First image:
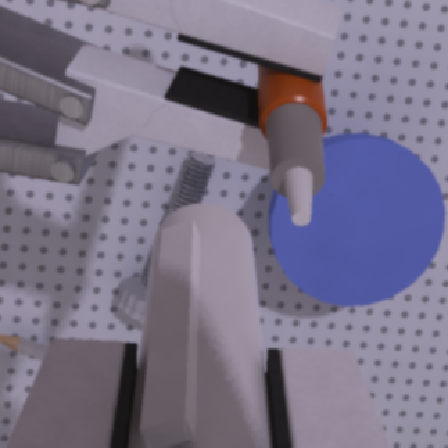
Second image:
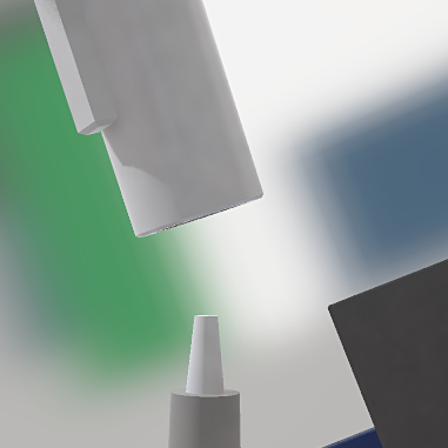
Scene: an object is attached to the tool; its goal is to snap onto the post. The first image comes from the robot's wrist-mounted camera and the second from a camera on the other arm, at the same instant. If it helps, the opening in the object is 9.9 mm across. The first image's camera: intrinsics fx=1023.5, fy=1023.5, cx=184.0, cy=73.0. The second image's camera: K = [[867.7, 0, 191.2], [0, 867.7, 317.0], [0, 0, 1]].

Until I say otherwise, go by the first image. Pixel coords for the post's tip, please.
[301, 218]
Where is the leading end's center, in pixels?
[203, 248]
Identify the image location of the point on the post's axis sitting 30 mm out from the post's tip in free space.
[315, 385]
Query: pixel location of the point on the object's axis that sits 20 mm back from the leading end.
[202, 321]
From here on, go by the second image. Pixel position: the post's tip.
[206, 315]
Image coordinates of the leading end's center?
[200, 217]
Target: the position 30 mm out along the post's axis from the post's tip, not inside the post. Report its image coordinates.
[210, 59]
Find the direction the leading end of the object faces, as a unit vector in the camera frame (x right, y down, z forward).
[0.31, 0.95, 0.09]
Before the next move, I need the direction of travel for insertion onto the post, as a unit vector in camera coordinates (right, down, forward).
[-0.01, 1.00, 0.05]
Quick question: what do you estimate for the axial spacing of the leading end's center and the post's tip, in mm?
10.5 mm
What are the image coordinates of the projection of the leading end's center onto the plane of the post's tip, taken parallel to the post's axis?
[198, 322]
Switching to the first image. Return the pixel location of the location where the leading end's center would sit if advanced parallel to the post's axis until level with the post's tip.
[204, 197]
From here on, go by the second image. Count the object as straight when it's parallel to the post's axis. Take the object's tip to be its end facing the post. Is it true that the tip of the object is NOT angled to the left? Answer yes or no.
yes
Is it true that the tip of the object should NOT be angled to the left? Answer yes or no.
no
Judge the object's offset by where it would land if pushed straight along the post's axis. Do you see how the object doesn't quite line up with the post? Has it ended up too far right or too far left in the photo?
It's ended up too far left.
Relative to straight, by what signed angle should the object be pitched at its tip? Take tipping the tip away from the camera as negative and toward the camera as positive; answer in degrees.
+3°
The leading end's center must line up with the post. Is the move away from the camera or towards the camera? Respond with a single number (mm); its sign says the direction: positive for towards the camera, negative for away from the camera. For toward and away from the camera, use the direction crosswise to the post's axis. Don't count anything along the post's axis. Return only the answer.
-14.6
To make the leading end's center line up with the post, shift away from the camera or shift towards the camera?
Away
